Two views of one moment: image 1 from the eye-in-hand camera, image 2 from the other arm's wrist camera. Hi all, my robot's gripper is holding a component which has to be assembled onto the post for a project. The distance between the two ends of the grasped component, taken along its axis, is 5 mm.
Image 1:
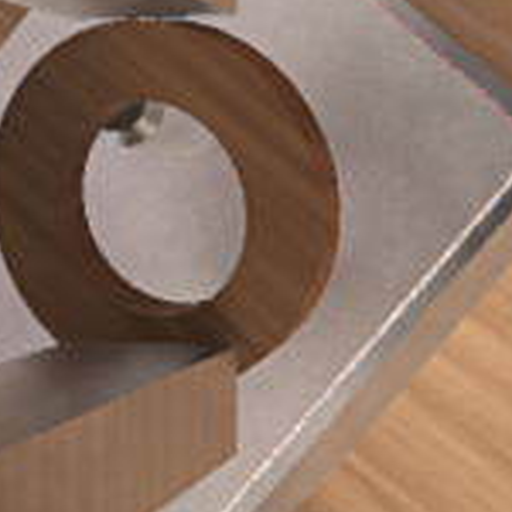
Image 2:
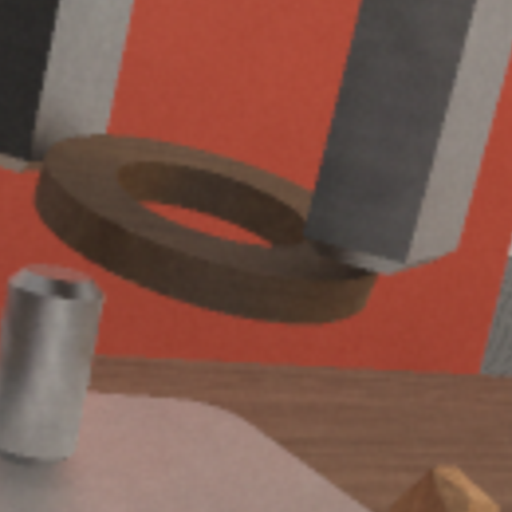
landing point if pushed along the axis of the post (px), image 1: (193,200)
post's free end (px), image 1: (115,98)
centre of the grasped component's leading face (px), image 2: (198,243)
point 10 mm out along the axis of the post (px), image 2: (75,180)
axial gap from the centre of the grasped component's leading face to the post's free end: 5.0 mm
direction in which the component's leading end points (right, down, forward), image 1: [0.31, -0.15, 0.94]

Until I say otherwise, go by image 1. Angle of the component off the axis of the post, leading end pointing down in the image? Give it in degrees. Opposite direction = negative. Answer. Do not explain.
-11

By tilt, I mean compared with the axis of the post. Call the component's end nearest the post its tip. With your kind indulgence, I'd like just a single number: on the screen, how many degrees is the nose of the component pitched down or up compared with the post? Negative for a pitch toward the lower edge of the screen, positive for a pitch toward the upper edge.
+11°

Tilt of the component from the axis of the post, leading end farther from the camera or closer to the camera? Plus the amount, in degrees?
5° closer

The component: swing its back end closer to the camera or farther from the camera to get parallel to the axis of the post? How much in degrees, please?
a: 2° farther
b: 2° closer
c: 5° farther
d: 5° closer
d
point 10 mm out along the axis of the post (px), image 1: (65,88)
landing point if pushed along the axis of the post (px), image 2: (188,289)

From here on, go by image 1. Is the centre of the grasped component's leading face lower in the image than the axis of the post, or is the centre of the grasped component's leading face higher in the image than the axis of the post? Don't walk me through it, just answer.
lower

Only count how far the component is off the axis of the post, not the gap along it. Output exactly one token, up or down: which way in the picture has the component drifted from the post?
down
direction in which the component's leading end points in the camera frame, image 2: [-0.22, 0.88, 0.42]

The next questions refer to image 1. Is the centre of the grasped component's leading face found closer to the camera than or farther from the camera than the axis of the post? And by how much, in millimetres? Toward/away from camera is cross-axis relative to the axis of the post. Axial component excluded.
10.3 mm closer

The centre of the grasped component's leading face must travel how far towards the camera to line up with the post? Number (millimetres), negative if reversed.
-10.3
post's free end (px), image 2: (58,272)
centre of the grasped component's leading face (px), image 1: (173,200)
